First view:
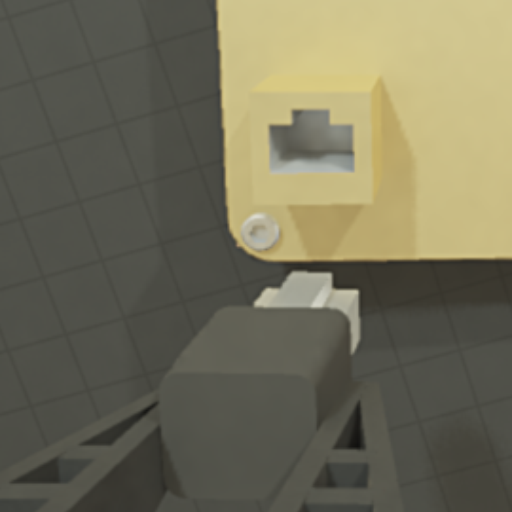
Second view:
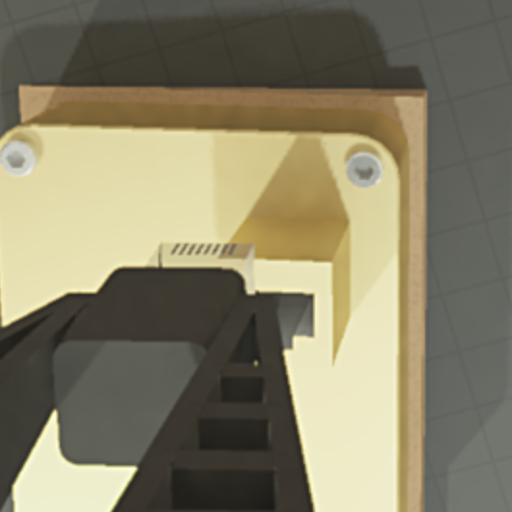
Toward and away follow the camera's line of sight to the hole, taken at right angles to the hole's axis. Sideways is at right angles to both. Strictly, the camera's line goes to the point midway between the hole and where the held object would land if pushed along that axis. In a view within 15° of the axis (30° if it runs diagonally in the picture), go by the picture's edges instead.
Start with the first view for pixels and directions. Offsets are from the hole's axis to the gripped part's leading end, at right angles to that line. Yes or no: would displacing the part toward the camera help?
Yes
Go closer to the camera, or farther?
Closer.
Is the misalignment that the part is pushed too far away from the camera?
Yes
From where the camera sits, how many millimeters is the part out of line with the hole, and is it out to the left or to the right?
10.3 mm, to the right
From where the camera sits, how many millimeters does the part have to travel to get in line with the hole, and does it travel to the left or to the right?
10.3 mm, to the left
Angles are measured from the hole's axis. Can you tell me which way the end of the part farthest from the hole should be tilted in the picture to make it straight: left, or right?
Right
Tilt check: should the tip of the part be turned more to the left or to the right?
left
